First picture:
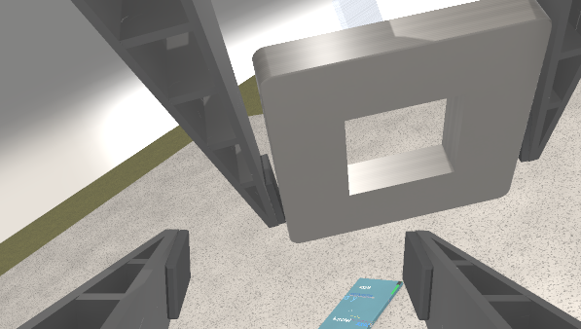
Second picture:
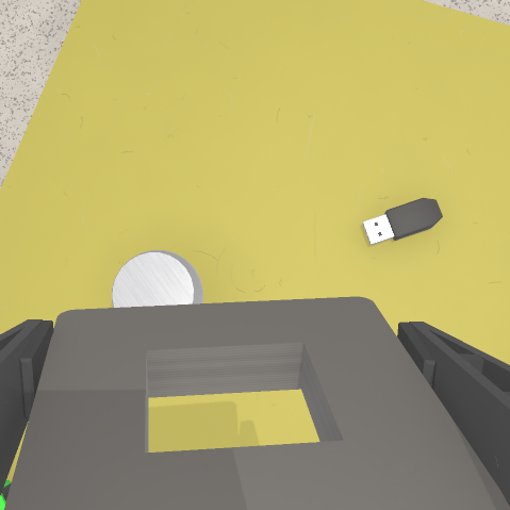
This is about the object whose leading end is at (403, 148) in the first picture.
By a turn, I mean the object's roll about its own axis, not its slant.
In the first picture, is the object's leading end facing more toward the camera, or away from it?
toward
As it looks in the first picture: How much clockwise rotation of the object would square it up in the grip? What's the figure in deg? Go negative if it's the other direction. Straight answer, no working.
-4
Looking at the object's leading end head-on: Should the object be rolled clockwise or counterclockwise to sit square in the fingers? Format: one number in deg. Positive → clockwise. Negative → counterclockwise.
-4
